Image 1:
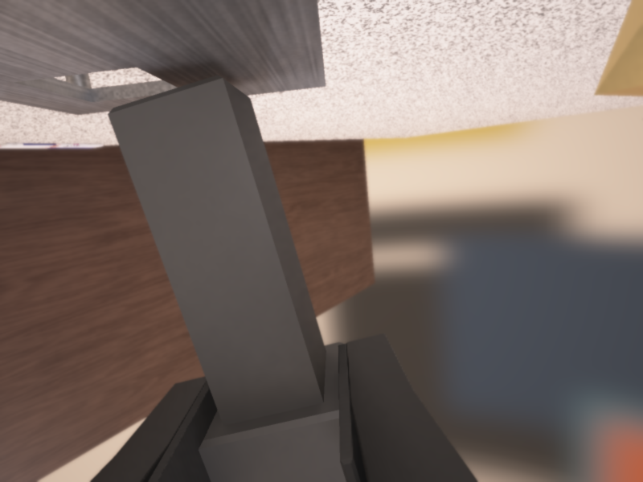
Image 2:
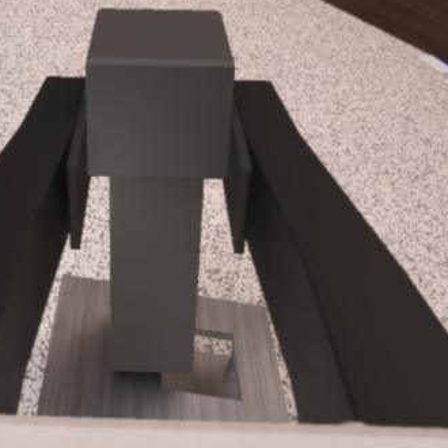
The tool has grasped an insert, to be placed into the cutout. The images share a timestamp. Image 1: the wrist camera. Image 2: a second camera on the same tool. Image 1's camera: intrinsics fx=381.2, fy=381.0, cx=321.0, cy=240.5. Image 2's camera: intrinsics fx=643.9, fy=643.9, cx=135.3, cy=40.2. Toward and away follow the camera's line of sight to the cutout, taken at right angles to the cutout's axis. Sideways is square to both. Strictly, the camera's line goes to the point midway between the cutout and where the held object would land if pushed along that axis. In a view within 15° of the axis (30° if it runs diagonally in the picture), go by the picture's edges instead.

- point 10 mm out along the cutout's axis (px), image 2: (207, 334)

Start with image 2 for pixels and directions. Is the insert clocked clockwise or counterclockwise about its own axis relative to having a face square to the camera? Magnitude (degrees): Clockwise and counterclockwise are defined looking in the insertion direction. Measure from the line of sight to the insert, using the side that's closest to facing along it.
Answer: counterclockwise, 1 degree
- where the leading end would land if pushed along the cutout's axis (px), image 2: (149, 350)
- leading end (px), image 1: (186, 100)
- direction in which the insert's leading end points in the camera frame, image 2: [-0.01, 0.92, 0.40]
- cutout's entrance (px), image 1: (110, 87)
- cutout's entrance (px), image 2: (199, 359)
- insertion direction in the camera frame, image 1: [-0.10, -0.98, -0.20]
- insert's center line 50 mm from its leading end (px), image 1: (262, 329)
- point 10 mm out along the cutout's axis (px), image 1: (121, 139)
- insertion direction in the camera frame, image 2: [-0.18, 0.90, 0.40]
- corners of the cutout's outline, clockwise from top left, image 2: (161, 322), (233, 334), (242, 401), (161, 388)

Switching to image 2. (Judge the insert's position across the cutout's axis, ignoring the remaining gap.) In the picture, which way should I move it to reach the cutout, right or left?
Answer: right
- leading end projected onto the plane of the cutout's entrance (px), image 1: (182, 79)
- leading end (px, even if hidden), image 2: (151, 340)

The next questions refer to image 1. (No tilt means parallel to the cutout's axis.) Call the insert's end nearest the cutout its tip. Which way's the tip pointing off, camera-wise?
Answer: Away from the camera.

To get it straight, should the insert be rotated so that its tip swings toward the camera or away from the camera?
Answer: Toward the camera
